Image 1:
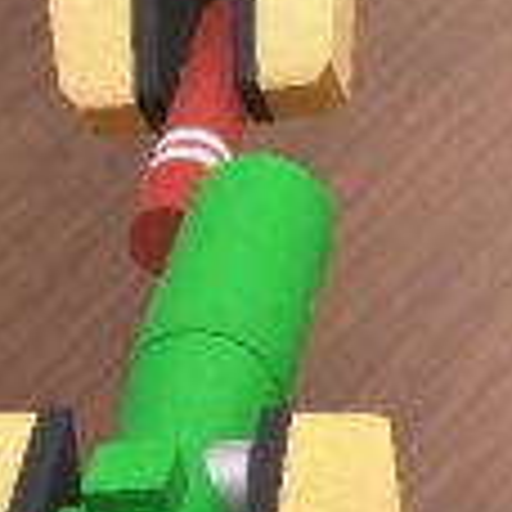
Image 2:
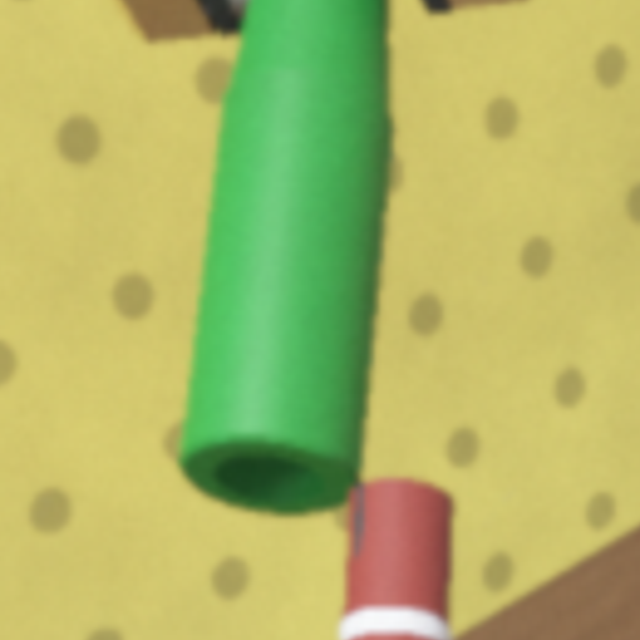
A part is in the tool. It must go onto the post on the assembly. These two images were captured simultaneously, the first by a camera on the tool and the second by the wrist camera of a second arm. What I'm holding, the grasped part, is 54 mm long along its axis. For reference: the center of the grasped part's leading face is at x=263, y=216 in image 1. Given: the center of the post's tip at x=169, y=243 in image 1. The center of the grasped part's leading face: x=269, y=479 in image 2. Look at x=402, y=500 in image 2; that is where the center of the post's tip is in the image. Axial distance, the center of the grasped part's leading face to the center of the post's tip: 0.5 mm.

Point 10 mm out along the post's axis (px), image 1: x=147, y=312
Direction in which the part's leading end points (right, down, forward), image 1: [0.05, -0.57, 0.82]
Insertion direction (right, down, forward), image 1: [0.00, -0.56, 0.83]
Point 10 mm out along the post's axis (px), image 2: x=408, y=350
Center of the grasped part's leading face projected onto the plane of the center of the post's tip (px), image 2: x=269, y=487
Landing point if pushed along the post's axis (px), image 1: x=264, y=213
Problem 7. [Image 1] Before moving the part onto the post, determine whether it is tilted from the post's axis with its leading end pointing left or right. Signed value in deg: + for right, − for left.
2
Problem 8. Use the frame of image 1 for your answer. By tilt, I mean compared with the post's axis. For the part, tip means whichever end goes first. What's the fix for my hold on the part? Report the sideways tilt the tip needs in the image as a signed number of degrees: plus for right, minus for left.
-2°
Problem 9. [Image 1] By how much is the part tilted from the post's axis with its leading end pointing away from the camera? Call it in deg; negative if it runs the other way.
-1
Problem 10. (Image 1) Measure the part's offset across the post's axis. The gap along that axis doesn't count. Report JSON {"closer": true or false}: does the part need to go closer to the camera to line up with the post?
{"closer": false}
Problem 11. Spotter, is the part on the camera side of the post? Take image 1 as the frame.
Yes
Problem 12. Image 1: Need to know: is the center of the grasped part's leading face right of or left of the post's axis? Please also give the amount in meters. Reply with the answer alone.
0.006 m right
